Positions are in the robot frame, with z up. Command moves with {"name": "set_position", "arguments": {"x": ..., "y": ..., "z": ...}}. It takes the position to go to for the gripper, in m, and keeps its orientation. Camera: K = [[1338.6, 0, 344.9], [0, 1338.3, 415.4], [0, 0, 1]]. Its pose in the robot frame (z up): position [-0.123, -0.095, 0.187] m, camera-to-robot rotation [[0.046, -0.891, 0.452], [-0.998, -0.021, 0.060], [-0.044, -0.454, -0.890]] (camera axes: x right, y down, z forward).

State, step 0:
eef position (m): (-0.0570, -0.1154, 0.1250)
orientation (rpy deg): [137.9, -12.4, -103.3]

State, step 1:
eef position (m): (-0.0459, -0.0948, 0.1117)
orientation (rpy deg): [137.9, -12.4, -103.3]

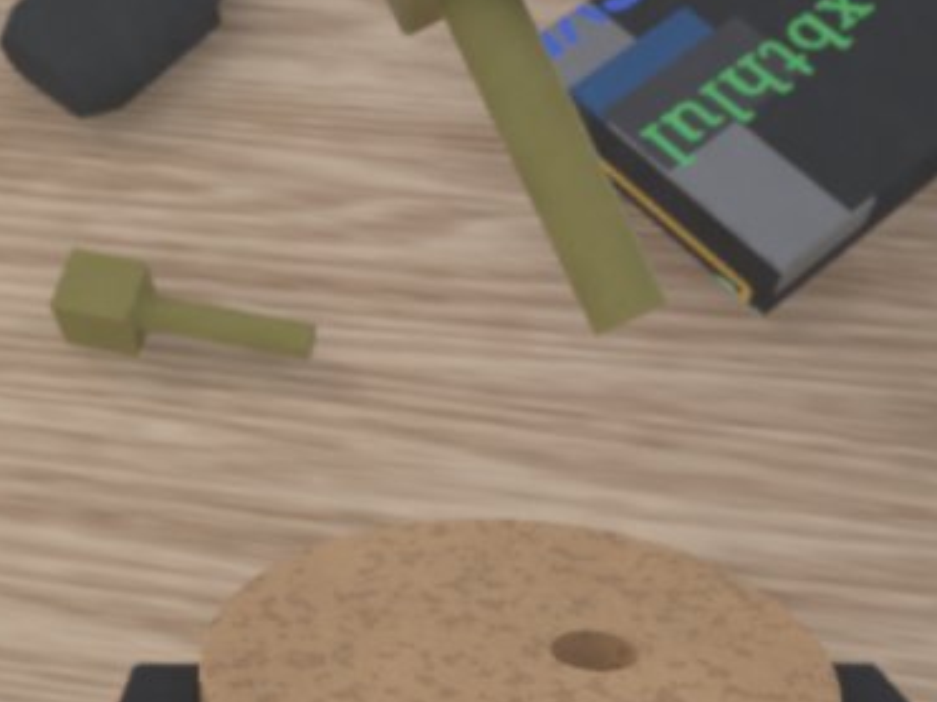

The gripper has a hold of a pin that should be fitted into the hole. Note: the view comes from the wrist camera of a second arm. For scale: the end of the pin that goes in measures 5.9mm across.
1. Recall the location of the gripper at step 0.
(-0.0570, -0.1154, 0.1250)
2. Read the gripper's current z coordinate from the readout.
0.1117 m
